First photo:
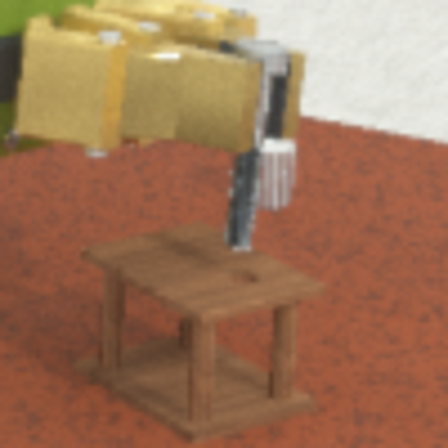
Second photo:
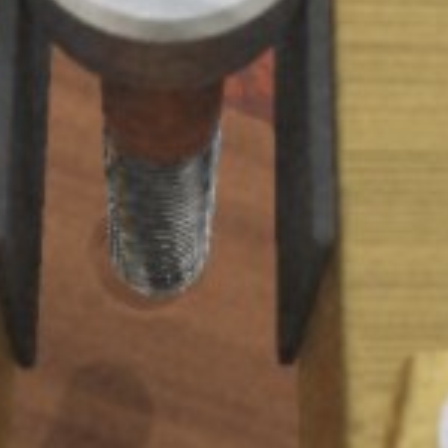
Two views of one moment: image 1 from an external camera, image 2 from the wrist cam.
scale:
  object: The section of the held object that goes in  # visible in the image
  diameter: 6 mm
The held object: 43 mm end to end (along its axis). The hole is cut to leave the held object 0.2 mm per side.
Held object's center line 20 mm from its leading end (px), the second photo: (161, 128)
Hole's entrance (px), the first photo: (241, 275)

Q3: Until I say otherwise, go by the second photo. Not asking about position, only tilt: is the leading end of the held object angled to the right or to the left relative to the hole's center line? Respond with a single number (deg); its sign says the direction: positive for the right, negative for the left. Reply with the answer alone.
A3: 7

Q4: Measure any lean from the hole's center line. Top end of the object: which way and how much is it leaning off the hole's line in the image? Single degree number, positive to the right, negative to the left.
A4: -7°

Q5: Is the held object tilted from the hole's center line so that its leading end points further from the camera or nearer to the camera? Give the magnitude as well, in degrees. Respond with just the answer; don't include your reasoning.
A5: 3 degrees further

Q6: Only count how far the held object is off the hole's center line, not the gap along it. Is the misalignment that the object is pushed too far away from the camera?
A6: No

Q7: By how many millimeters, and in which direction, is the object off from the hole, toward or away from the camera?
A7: 1.4 mm toward the camera
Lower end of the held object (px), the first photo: (236, 245)
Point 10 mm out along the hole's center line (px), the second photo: (167, 208)
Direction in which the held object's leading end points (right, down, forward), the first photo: [-0.08, 0.97, 0.22]
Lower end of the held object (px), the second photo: (159, 250)
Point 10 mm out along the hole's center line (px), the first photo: (244, 231)
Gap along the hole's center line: 6.4 mm
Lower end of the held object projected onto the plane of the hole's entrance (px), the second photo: (146, 281)
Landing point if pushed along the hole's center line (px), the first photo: (235, 273)
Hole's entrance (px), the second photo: (146, 259)
